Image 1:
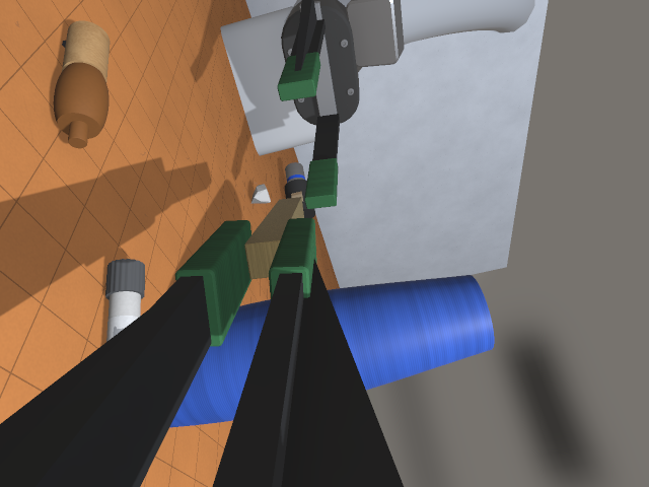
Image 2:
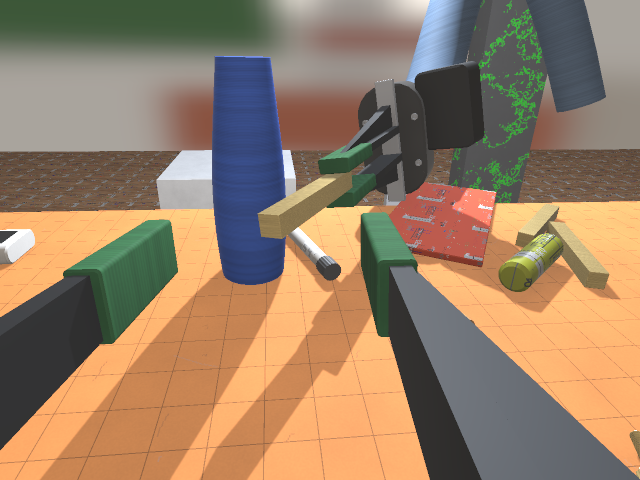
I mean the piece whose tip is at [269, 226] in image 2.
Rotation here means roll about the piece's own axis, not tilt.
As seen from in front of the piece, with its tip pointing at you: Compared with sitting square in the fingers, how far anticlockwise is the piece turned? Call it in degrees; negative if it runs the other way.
-5
